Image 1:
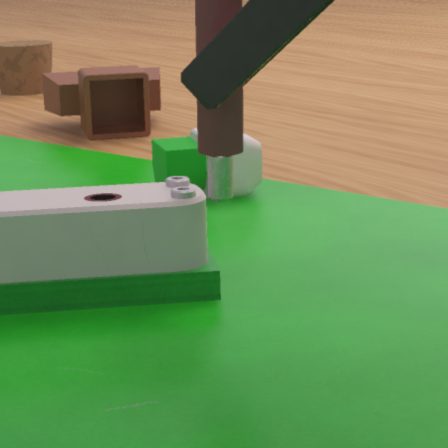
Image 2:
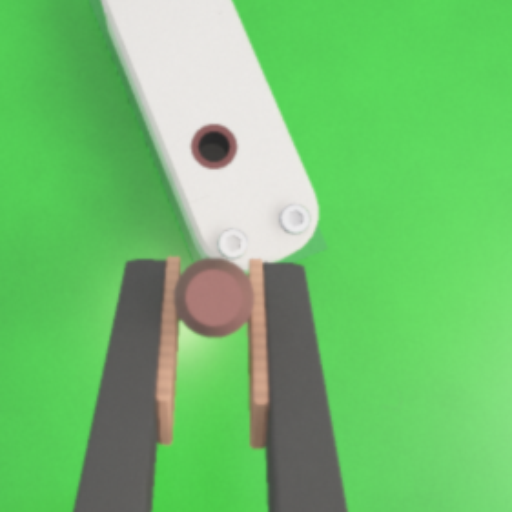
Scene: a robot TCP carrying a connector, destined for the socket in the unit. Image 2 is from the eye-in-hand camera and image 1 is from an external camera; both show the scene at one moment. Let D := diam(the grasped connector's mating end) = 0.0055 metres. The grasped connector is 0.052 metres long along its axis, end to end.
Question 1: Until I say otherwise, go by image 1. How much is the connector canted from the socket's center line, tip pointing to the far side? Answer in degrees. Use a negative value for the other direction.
3

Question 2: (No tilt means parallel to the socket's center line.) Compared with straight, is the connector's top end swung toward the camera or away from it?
The top end is swung toward the camera.

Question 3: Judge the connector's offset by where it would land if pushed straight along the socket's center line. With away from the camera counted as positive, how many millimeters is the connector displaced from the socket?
-8 mm
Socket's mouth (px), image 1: (102, 197)
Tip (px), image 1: (221, 199)
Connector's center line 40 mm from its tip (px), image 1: (218, 16)
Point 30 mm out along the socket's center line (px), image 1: (95, 64)
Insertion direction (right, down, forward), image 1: [0.03, 0.96, 0.29]
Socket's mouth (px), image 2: (214, 146)
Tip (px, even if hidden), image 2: (213, 297)
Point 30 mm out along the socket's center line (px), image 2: (223, 104)
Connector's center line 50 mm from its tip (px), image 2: (213, 297)
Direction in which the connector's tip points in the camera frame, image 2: [0.07, 0.12, 0.99]
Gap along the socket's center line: 0 mm
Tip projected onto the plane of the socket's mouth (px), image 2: (213, 297)
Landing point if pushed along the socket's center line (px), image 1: (221, 200)

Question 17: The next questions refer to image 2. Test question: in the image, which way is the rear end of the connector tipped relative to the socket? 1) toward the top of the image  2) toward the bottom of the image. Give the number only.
2

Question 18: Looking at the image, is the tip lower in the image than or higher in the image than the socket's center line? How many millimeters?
Lower, 28 mm

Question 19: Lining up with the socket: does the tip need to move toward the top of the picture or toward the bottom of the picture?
Up
